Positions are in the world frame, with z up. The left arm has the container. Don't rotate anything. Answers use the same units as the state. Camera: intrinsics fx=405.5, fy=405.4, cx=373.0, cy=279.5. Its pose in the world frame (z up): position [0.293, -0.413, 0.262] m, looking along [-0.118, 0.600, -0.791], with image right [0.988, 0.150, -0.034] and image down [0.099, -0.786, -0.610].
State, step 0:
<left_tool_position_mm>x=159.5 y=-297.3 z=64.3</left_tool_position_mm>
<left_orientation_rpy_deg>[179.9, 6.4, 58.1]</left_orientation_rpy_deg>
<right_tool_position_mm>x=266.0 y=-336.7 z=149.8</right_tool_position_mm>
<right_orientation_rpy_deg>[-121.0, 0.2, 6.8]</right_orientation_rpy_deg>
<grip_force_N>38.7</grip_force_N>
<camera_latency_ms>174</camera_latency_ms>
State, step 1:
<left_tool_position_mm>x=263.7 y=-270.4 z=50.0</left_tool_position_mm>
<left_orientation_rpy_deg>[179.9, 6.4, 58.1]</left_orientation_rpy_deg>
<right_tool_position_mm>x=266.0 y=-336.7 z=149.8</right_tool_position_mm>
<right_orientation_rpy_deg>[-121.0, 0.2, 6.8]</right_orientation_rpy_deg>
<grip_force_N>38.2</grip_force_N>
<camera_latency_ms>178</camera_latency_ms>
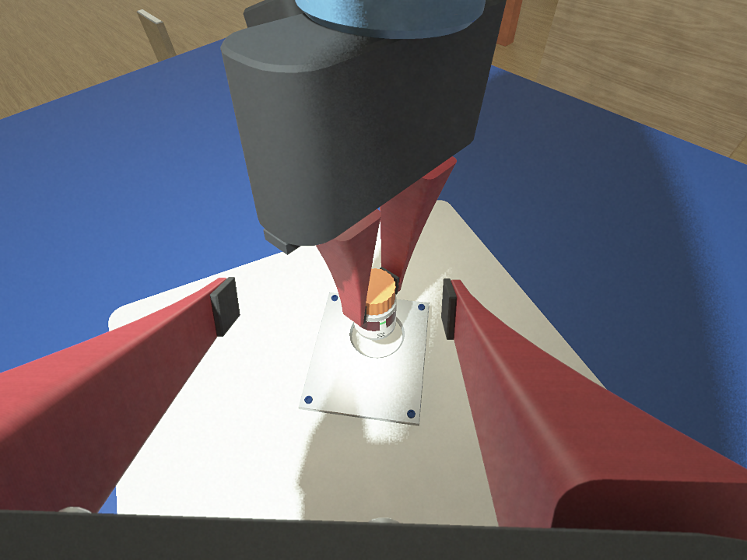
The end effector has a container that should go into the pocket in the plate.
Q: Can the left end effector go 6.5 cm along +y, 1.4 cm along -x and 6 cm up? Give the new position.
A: x=249.7 y=-205.4 z=110.0
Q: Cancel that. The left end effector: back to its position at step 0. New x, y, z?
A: x=159.5 y=-297.3 z=64.3
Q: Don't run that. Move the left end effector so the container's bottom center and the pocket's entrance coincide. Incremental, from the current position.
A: x=1.1 y=-0.7 z=-12.0
